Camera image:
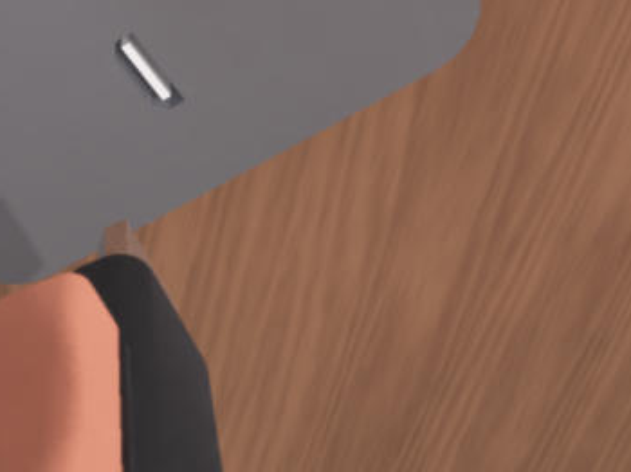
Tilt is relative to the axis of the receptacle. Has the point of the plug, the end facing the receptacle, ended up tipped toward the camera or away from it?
Away from it
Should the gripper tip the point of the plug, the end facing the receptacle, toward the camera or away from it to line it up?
Toward the camera
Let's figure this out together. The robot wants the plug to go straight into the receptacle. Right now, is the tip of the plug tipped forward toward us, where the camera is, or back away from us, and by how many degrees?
Back away from us, 2 degrees.
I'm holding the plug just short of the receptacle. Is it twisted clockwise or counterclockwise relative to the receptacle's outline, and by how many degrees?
Clockwise, 10 degrees.
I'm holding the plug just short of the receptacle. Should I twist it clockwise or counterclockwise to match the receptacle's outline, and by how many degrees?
Counterclockwise, 10 degrees.
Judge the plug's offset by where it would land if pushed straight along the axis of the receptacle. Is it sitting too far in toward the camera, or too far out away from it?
Too far out away from it
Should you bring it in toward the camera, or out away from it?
In toward the camera
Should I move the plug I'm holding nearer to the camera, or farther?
I should move it nearer.
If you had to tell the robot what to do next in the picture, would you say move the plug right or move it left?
I'd say move it right.
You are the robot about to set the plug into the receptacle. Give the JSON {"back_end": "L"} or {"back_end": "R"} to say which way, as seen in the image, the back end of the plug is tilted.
{"back_end": "R"}
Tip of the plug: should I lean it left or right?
Right.
